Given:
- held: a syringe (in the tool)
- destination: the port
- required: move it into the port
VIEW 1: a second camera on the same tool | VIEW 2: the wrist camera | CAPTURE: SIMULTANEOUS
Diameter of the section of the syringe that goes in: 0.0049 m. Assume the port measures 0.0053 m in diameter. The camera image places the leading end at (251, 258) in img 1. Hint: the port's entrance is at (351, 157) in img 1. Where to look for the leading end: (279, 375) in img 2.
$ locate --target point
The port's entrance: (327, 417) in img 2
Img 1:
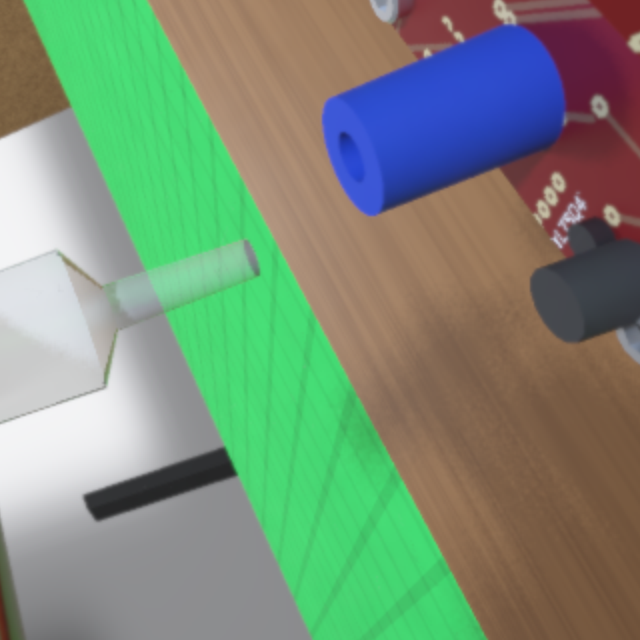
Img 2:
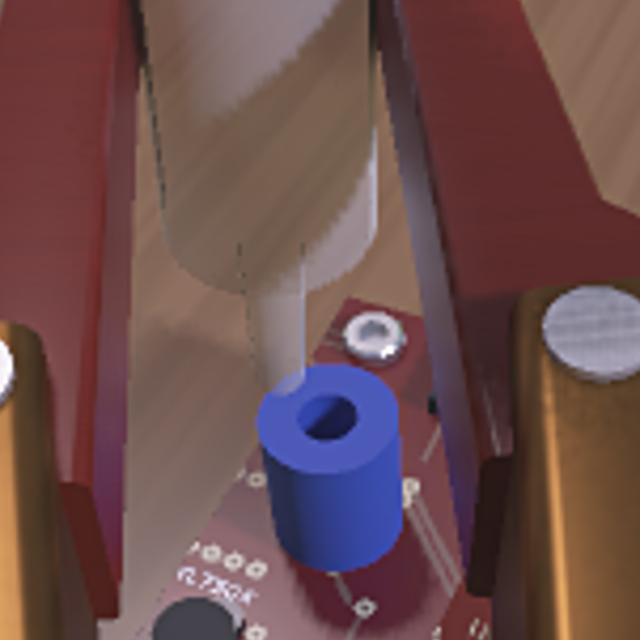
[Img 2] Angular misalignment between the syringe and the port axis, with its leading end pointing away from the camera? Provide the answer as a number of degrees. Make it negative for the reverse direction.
+1
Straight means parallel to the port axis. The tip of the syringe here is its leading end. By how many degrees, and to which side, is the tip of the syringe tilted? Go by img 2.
3° to the left
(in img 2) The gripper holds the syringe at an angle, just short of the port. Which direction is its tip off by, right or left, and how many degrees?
Left, 3 degrees
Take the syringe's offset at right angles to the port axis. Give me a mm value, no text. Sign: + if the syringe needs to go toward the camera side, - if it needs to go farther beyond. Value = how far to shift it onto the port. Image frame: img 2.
-5.1
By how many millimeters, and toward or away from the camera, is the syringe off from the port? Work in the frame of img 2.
5.1 mm toward the camera.
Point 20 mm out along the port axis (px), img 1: (153, 237)
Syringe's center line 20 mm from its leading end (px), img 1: (58, 326)
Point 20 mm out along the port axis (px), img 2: (310, 258)
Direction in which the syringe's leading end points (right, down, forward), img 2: [0.06, 0.82, 0.57]
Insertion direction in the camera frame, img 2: [0.11, 0.83, 0.55]
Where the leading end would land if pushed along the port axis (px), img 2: (292, 468)
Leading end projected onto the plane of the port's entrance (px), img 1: (381, 207)
